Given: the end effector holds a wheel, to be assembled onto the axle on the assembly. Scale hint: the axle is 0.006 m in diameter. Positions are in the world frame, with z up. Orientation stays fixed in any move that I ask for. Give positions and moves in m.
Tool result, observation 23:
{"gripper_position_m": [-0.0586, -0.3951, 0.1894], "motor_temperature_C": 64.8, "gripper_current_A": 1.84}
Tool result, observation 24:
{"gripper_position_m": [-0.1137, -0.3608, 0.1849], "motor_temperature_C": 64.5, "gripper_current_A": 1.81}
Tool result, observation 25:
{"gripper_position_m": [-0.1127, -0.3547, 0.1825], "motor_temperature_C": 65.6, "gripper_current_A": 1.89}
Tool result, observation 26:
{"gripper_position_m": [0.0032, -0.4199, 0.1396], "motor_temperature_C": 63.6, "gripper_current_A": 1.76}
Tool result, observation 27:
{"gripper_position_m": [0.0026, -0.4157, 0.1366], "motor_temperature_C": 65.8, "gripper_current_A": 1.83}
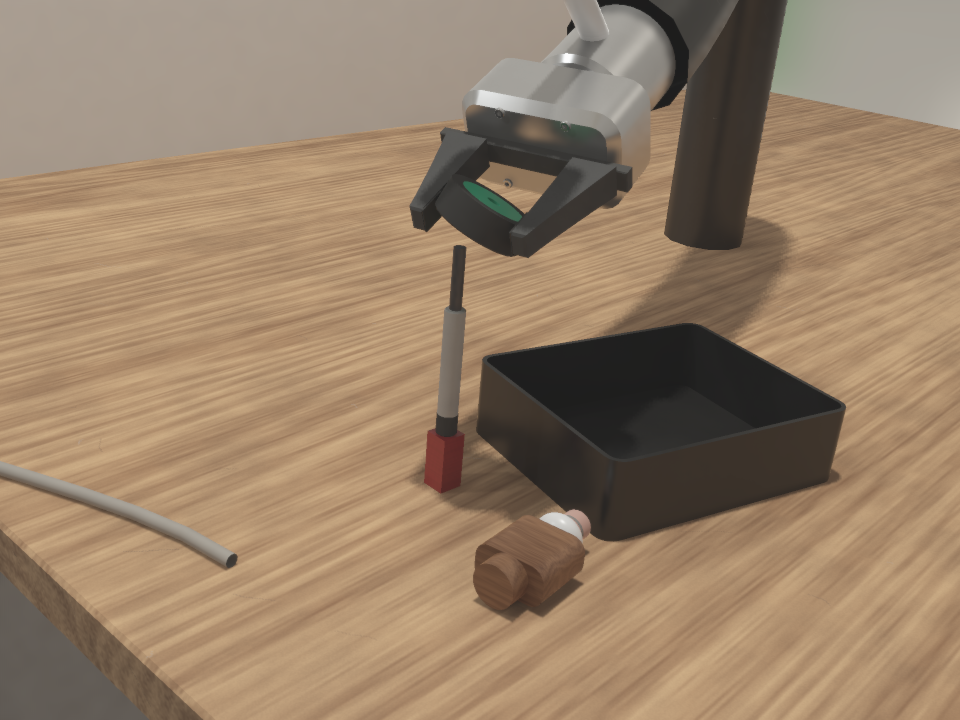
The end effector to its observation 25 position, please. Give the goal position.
[-0.1127, -0.3547, 0.1825]
